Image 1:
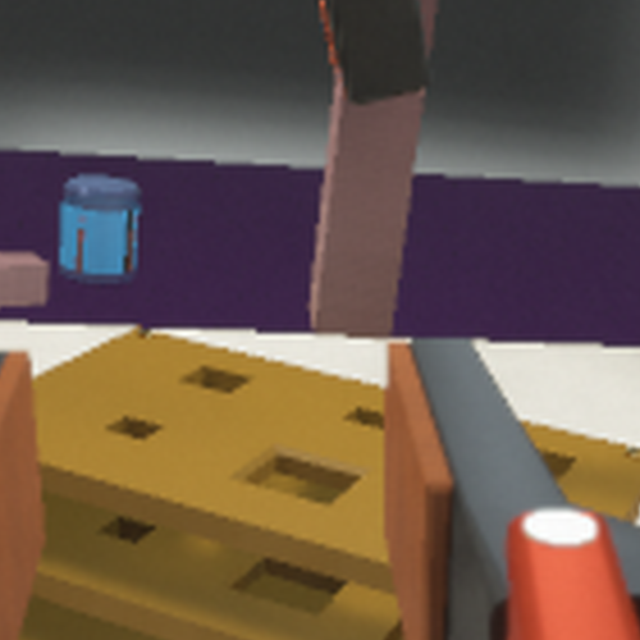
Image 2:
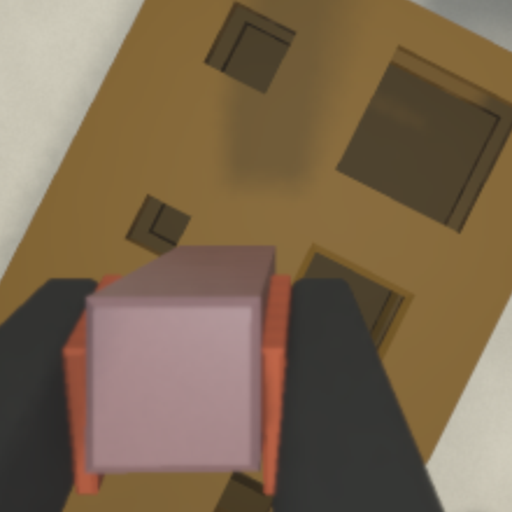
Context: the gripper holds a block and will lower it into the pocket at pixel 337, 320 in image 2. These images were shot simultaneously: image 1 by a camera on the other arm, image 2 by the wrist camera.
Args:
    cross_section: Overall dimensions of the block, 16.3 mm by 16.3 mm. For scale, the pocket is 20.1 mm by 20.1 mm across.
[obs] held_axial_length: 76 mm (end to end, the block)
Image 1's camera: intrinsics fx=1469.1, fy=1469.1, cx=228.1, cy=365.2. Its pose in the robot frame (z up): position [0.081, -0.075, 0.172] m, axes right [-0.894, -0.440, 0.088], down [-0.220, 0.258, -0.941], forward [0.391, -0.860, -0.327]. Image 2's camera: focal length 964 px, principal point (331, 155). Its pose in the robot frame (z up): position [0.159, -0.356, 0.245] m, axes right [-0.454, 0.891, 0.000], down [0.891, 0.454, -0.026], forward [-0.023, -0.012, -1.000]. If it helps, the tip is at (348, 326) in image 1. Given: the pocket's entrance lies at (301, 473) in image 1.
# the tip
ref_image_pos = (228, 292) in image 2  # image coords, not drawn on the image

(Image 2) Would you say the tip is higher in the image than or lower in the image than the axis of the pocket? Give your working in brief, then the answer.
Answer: Tip at (228, 292), pocket at (337, 320)
Gap along the axis ≈ 27.3 mm
Pushed straight in, it lands at (243, 276)
Its miss has a component of 43.3 px up in the image
Scale that way ≈ 5.04 px/mm
Offset = 43.3 / 5.04 = 8.6 mm
So: higher
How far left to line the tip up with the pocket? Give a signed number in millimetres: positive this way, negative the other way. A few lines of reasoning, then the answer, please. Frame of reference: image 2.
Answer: Tip at (228, 292), pocket at (337, 320)
Gap along the axis ≈ 27.3 mm
Pushed straight in, it lands at (243, 276)
Its miss has a component of 95.0 px left
Scale that way ≈ 5.0 px/mm
Offset = 95.0 / 5.0 = 19.0 mm
So: -19.0
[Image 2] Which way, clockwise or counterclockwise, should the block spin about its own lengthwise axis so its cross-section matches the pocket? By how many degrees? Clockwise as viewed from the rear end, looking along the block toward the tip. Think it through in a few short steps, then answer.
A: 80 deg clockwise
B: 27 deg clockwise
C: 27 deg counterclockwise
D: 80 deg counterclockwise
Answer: Across its tip, its midline runs from (185, 292) to (270, 292)
Matched to the pocket, that would run from (190, 273) to (266, 311)
So it's rolled about 27° counterclockwise
So: B
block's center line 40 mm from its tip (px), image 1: (371, 144)
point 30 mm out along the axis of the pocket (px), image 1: (316, 338)
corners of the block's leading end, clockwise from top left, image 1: (312, 312), (378, 317), (385, 340), (317, 334)
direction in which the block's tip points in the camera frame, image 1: [-0.09, 0.93, 0.36]
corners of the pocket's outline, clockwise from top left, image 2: (315, 252), (405, 298), (359, 388), (270, 342)
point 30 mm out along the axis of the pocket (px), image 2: (339, 345)
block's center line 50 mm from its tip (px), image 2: (199, 340)
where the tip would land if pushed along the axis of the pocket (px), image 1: (334, 442)
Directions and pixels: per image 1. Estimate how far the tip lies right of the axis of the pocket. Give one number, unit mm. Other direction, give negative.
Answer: 6.3
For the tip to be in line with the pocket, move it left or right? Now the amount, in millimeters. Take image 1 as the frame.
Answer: left, 6.3 mm
